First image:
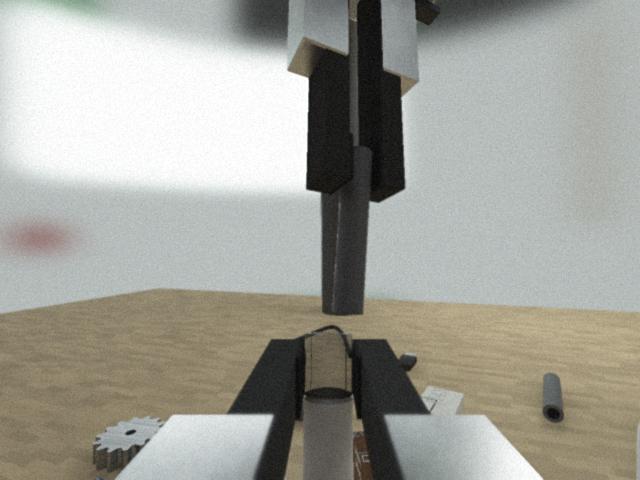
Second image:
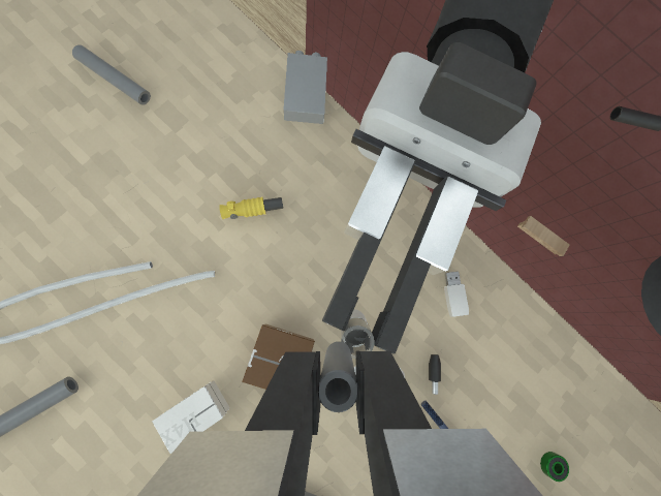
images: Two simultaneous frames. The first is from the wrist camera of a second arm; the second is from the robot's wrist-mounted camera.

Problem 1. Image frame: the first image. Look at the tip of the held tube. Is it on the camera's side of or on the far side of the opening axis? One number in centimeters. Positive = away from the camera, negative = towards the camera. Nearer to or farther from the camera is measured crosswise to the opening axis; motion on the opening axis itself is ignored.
0.88

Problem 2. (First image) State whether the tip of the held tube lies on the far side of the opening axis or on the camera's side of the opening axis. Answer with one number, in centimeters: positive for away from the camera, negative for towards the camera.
0.88

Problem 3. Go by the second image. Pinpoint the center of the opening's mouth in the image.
[357, 342]

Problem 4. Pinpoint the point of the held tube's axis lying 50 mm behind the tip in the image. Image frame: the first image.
[354, 200]

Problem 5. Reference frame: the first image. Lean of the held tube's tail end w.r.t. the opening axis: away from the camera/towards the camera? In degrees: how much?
Towards, 7°

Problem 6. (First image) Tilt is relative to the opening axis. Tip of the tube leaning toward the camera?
No

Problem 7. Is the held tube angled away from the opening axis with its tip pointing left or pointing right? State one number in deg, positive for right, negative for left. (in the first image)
-4

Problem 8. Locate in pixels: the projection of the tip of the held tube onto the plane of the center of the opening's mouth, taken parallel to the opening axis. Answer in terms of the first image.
[347, 332]

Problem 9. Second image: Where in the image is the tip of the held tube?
[338, 354]

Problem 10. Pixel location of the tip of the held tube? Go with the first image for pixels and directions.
[347, 312]

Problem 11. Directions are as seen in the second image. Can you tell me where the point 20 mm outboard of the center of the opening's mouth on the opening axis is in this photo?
[360, 352]

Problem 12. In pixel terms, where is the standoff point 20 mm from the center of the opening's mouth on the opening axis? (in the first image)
[329, 283]

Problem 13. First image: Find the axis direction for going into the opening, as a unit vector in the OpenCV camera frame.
[-0.01, 0.98, -0.21]

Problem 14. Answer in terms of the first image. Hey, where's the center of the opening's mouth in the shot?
[328, 333]

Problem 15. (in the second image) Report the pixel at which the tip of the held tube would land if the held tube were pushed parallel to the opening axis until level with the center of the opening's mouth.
[338, 349]

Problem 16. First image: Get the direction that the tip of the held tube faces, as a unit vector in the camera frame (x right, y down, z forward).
[-0.07, 0.99, -0.10]

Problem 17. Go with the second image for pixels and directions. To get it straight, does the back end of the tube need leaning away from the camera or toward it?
Away from the camera

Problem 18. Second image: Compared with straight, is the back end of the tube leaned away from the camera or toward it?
Toward the camera
